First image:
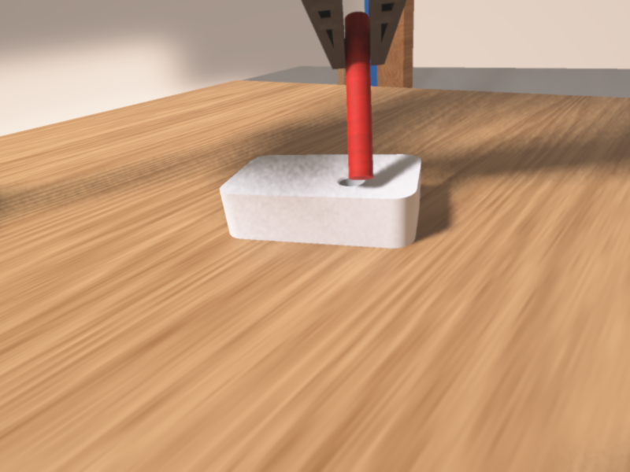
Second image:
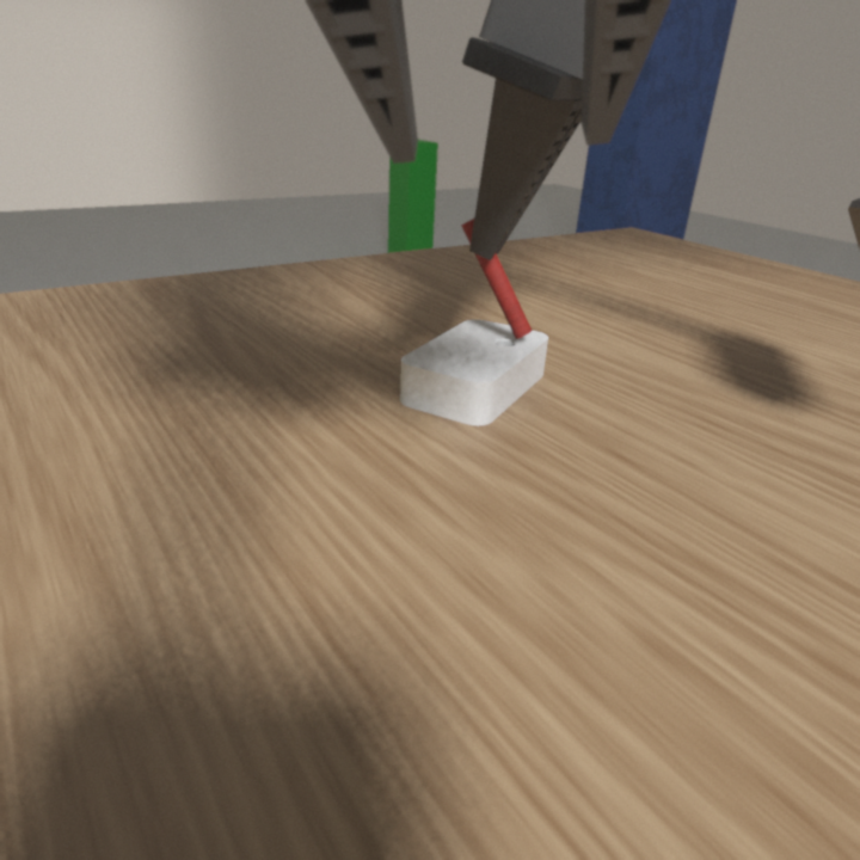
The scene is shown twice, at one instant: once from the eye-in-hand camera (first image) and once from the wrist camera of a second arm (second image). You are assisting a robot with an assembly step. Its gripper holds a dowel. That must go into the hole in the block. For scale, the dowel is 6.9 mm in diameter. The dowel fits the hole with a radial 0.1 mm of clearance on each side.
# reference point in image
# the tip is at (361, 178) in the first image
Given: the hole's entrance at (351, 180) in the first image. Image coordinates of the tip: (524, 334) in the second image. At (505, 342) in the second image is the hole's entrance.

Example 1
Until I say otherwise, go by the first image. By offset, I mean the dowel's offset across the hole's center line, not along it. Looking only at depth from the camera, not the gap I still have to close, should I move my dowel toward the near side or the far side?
Toward the far side.
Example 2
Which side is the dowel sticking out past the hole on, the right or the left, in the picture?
right
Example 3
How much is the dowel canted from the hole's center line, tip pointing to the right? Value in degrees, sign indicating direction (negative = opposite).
-1
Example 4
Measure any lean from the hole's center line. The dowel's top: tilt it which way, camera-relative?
Toward the camera.
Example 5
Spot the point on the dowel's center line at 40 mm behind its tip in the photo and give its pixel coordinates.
(357, 36)
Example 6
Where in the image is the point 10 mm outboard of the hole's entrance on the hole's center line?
(349, 147)
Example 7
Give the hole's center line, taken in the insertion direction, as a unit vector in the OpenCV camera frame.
[0.10, 0.86, 0.50]
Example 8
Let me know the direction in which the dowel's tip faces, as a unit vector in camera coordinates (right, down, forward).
[0.02, 1.00, -0.04]
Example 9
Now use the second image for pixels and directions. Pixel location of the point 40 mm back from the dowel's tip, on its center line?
(475, 233)
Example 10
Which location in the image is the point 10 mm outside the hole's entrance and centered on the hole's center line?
(508, 316)
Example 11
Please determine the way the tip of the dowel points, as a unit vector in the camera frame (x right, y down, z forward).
[0.46, 0.85, 0.25]
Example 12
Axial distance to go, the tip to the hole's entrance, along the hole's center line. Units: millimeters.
3 mm
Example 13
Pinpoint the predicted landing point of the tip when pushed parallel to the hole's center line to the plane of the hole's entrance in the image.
(523, 342)
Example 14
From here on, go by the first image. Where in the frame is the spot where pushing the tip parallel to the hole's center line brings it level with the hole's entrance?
(361, 188)
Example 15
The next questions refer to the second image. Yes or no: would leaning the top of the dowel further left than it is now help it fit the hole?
no
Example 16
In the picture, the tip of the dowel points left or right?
right
